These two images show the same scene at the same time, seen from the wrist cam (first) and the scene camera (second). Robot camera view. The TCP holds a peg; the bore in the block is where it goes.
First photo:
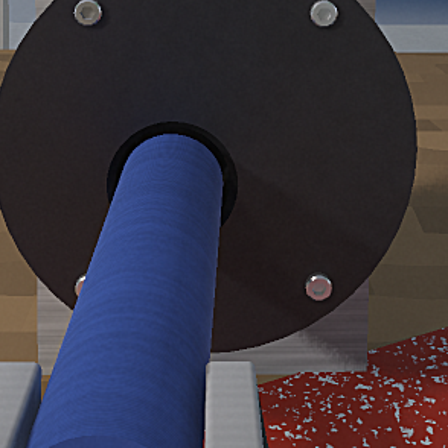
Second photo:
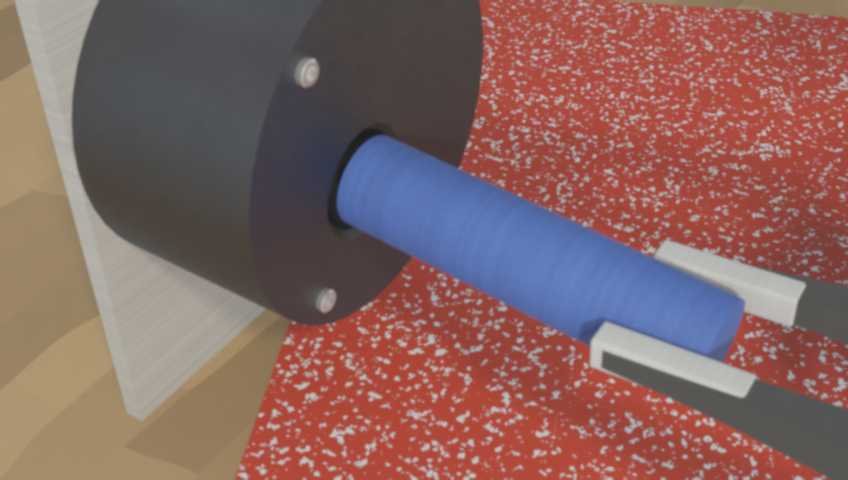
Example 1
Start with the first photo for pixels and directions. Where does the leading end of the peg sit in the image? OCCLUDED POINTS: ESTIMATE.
(172, 182)

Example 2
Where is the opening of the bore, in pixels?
(172, 185)

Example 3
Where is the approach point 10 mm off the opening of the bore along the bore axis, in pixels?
(170, 202)

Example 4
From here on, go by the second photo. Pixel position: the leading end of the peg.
(367, 179)

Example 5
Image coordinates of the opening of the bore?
(364, 182)

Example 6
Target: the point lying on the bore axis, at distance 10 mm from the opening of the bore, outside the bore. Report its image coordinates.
(396, 194)

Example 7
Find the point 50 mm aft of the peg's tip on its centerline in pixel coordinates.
(529, 258)

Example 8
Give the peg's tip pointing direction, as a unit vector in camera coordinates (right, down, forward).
[-0.81, -0.40, 0.42]

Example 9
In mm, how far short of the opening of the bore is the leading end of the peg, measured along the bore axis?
1 mm

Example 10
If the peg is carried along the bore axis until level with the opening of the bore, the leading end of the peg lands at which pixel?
(364, 178)

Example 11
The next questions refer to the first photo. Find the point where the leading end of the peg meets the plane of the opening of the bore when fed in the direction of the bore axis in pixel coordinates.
(172, 181)

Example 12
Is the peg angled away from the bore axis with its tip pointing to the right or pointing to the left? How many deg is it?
Right, 2.8 degrees

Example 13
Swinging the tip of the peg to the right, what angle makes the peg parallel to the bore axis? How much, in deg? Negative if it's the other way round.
-2.8

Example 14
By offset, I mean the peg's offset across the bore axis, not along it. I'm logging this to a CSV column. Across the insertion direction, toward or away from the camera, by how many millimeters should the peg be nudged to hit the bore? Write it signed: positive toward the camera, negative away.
-1

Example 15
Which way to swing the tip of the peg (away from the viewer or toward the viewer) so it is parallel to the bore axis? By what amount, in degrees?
Away, 2.6 degrees
